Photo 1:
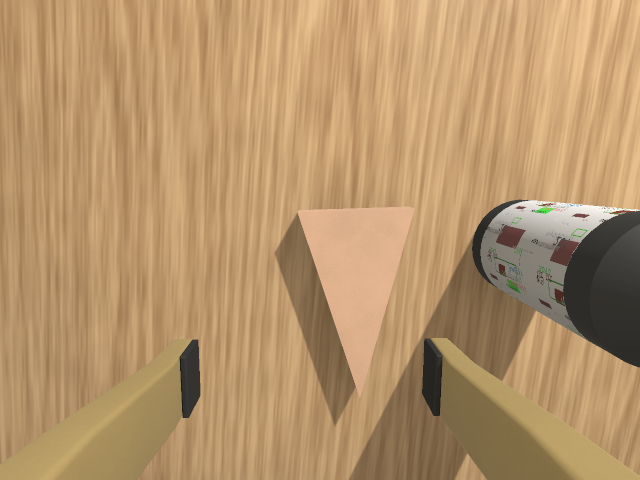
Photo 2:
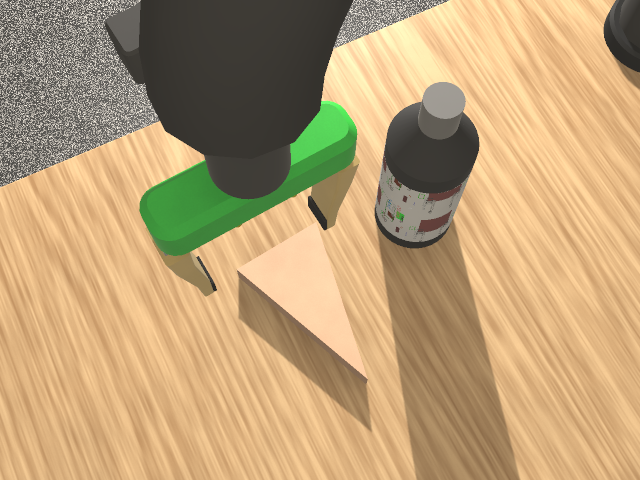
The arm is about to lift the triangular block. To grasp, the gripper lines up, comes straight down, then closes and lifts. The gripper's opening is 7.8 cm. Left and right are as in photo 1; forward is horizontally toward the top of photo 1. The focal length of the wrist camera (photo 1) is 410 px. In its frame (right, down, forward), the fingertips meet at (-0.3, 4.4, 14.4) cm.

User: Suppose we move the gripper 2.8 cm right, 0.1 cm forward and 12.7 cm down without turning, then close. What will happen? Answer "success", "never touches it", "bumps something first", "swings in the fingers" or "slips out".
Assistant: never touches it

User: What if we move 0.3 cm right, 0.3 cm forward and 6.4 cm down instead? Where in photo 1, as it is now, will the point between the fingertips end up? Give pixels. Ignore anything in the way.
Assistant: (318, 304)

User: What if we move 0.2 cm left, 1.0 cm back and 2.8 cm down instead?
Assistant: (306, 358)

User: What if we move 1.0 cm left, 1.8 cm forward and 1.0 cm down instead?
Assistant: (283, 308)

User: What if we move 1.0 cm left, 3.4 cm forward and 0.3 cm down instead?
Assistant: (283, 270)

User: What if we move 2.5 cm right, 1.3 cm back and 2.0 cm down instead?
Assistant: (374, 375)

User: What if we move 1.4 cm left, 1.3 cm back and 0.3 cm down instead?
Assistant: (273, 398)

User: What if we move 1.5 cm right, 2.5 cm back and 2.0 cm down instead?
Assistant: (349, 403)
